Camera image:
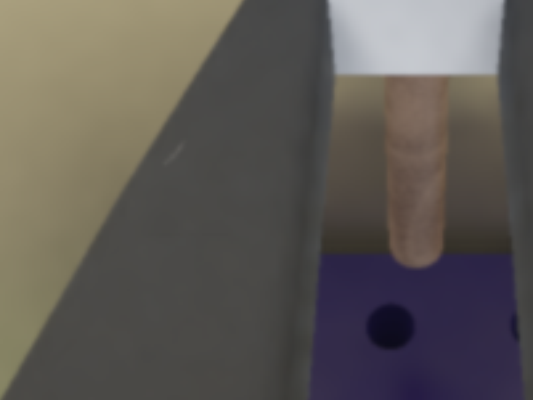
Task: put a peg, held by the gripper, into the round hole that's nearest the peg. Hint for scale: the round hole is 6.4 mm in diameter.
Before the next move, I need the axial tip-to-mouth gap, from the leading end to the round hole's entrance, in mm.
19.2
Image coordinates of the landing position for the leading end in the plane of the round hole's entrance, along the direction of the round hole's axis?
(416, 326)
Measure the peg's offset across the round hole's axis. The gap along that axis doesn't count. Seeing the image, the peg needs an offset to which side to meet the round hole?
The left
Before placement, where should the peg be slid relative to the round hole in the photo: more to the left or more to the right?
It should be slid more to the left.
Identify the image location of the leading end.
(416, 243)
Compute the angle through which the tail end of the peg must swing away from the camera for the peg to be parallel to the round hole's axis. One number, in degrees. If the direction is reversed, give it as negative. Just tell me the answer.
0
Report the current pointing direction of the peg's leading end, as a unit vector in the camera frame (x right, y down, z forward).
[0.00, 0.72, 0.69]
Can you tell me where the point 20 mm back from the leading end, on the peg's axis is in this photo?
(416, 133)
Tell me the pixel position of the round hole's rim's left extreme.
(365, 327)
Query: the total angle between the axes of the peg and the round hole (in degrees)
0
